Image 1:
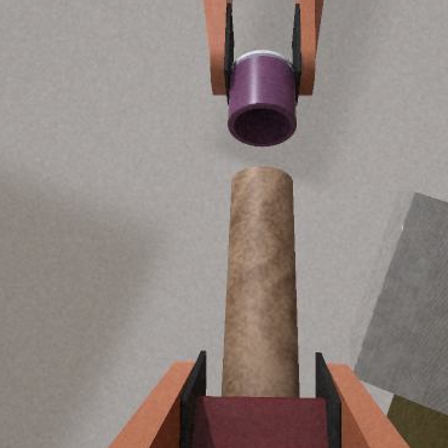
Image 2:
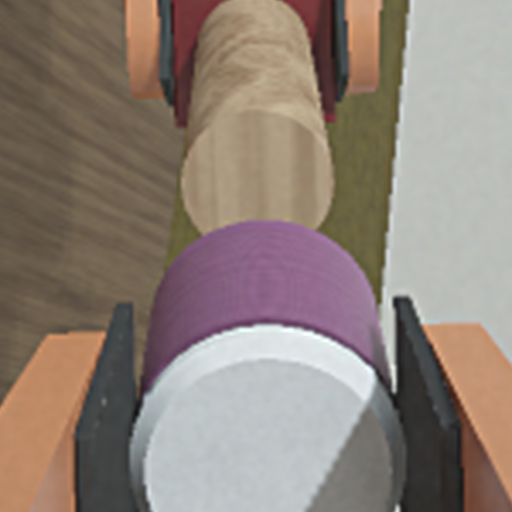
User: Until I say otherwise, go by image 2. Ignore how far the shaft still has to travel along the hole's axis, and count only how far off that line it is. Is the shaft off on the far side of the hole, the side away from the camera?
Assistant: No
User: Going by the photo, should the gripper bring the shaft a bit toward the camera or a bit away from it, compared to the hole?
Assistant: A bit away from the camera, 5.2 mm.
